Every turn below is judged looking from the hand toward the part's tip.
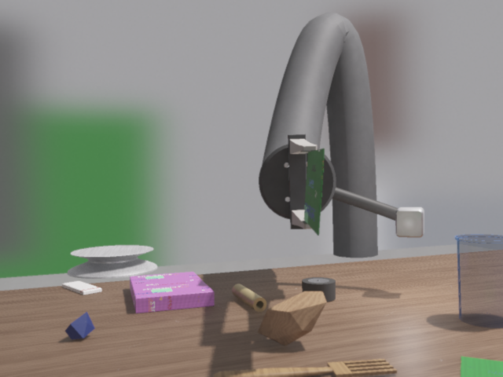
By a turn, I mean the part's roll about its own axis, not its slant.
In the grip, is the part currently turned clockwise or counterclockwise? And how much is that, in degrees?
Counterclockwise, 5°
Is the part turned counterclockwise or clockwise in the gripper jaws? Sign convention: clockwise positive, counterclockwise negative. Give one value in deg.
-5
